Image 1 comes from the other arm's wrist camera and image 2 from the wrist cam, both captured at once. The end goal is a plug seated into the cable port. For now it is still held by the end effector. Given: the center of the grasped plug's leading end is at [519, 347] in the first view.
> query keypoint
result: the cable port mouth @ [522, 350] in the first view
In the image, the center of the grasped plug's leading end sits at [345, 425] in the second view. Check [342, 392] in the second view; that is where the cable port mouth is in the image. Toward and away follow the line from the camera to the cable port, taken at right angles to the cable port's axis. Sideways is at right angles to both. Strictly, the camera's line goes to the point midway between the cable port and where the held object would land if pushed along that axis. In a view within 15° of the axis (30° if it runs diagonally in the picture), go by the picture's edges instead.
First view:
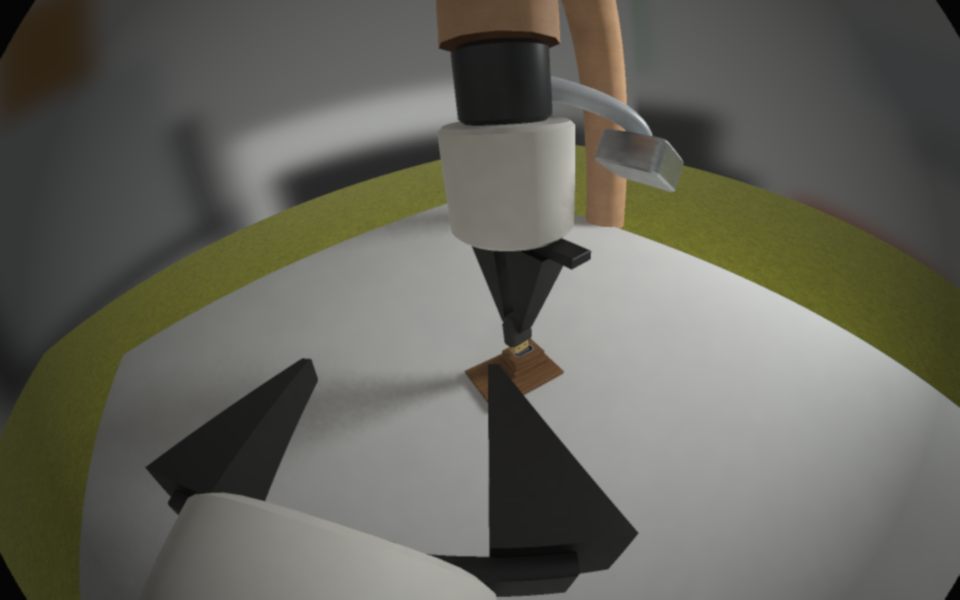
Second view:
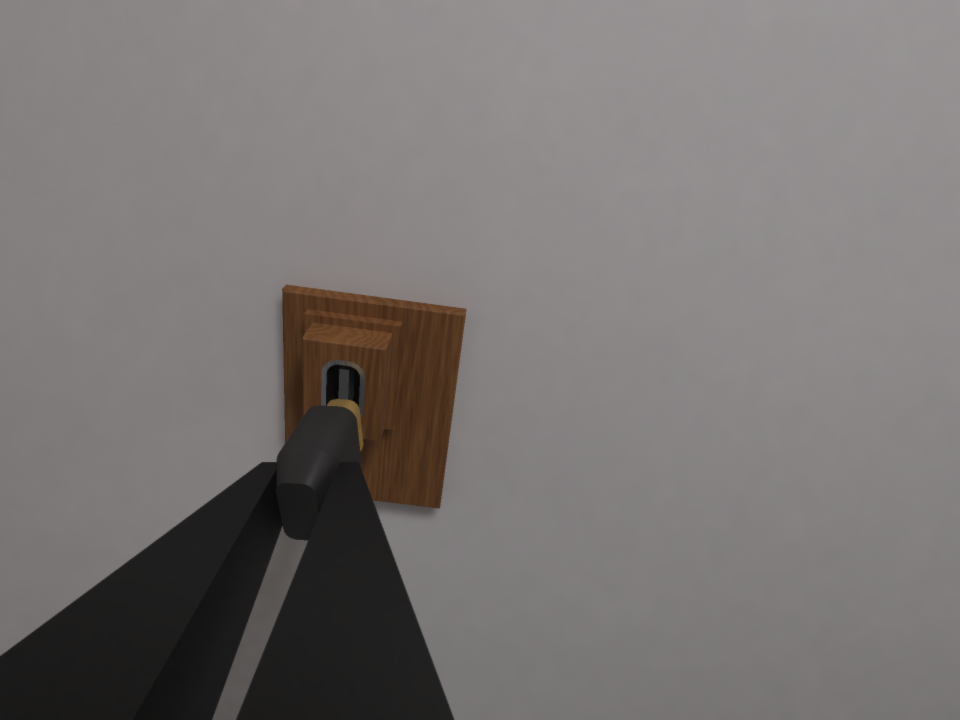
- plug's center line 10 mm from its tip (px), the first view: [518, 337]
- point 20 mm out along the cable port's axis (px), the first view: [522, 330]
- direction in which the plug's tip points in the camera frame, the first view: [0.13, 0.84, 0.52]
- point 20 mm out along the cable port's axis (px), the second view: [321, 440]
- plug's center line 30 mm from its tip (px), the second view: [299, 512]
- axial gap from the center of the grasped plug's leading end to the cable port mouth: 6.8 mm
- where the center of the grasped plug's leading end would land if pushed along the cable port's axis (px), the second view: [351, 410]
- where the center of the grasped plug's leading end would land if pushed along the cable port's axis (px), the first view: [519, 354]

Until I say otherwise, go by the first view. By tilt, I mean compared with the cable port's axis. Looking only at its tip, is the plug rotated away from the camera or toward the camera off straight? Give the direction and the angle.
Toward the camera, 3°

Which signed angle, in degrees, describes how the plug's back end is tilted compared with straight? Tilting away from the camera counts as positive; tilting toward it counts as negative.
+3°

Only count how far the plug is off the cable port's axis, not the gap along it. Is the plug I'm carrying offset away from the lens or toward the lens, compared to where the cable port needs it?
It's offset toward the lens.

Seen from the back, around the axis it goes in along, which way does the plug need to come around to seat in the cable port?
Clockwise

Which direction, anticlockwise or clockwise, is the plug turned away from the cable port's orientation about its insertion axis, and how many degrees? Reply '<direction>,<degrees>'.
anticlockwise,8

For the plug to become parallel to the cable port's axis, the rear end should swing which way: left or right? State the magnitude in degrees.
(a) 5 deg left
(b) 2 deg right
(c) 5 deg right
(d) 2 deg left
b

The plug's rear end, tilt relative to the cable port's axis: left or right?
left

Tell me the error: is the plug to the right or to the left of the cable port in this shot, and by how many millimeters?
To the left, 2.8 millimeters

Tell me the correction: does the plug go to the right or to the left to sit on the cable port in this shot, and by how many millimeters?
To the right, 2.8 millimeters

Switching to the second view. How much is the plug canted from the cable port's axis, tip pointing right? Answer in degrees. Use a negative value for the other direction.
4

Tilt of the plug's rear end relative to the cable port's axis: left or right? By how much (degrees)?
left, 4 deg
